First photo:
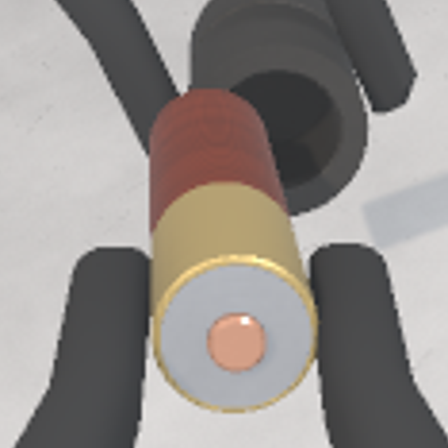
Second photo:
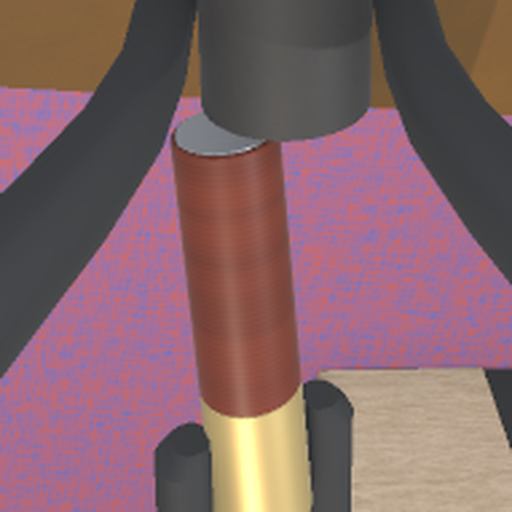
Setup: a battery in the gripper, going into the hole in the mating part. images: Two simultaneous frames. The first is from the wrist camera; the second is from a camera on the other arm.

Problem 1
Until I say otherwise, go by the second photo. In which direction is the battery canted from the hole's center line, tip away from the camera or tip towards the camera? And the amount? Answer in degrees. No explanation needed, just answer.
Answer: Away, 3°
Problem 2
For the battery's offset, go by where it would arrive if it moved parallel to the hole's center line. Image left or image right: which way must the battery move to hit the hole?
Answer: Image right
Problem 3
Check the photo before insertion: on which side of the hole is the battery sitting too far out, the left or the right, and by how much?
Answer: The left, 6 mm
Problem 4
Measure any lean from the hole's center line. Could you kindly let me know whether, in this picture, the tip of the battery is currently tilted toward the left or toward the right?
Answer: The tip is tilted toward the left.
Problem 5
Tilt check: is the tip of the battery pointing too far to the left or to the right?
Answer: left
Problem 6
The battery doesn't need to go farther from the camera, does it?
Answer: Yes, it does.
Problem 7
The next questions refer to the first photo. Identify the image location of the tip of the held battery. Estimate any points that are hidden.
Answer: (208, 144)
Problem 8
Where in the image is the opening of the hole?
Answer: (277, 133)
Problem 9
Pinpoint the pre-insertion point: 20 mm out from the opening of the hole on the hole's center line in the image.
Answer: (288, 218)
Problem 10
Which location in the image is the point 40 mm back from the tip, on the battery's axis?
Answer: (232, 313)
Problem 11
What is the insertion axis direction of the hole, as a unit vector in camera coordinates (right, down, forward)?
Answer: [-0.03, -0.37, 0.93]
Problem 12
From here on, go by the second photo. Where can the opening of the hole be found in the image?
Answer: (286, 97)
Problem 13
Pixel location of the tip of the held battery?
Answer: (224, 129)
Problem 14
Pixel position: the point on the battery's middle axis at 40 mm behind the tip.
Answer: (259, 474)
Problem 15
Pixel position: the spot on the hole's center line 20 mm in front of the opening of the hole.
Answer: (288, 272)
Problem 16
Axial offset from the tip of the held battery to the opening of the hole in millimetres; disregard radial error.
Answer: 2 mm
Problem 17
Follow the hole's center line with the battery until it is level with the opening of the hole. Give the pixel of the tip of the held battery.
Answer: (224, 110)
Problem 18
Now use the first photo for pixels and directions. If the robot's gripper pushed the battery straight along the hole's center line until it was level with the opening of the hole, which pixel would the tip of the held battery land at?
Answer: (208, 137)
